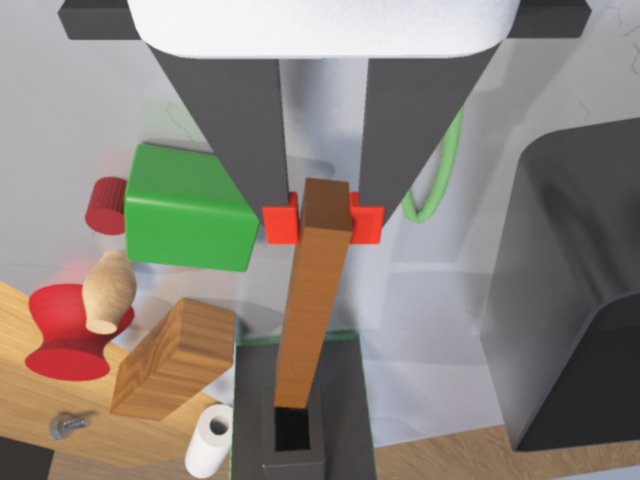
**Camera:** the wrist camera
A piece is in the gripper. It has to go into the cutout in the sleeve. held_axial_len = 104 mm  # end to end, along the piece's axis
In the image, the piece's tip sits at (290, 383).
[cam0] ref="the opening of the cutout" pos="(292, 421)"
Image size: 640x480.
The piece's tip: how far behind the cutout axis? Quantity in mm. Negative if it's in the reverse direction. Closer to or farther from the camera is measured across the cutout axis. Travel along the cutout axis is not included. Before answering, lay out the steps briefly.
Tip at (290, 383), cutout at (292, 421)
Gap along the axis ≈ 8.8 mm
Pushed straight in, it lands at (291, 391)
Its miss has a component of 30.2 px away from the viewer
Scale that way ≈ 2.27 px/mm
Offset = 30.2 / 2.27 = 13.3 mm
Answer: +13.3
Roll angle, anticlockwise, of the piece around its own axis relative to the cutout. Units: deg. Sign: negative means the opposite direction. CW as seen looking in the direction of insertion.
-4
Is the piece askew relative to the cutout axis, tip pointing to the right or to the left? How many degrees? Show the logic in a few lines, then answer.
Tip at (290, 383)
50 mm back along its center line: (304, 315)
If it were straight, that would be at (282, 329)
The difference has a component of 24.0 px to the right
At about 2.82 px/mm, that's 24.0 / 2.82 = 8.5 mm
Its rear end leans asin(8.5 / 50) = 10° that way, so its tip points to the left
Answer: 10 deg left
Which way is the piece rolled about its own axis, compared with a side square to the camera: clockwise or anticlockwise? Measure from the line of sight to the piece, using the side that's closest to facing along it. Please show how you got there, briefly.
Across its tip, its midline runs from (275, 382) to (305, 384)
Square to the camera, that would run from (275, 380) to (305, 386)
So it's rolled about 9° anticlockwise
Answer: Anticlockwise
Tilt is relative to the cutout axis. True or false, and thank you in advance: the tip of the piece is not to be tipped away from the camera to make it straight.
False
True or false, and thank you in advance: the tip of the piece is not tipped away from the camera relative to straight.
True
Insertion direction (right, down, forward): [0.01, 0.61, 0.79]
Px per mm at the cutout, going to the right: 2.4
